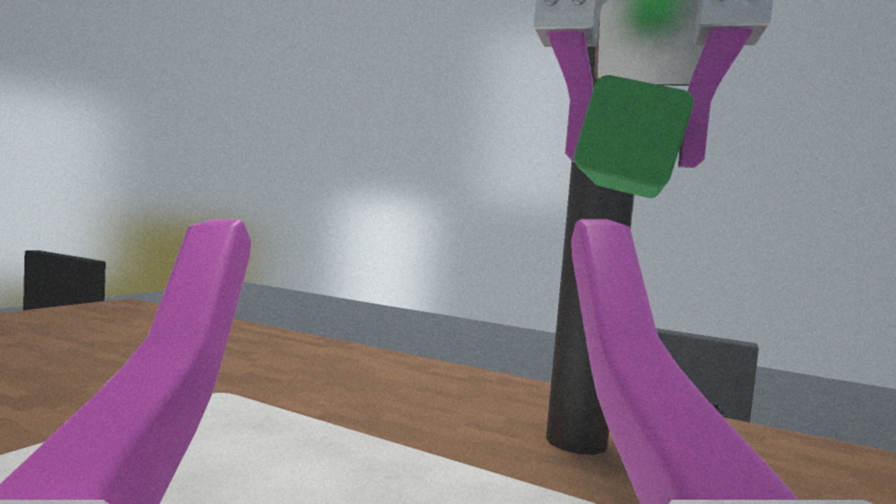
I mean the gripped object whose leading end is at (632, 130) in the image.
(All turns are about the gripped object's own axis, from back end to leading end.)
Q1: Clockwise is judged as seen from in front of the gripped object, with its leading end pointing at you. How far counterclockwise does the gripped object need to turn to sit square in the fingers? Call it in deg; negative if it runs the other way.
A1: 11
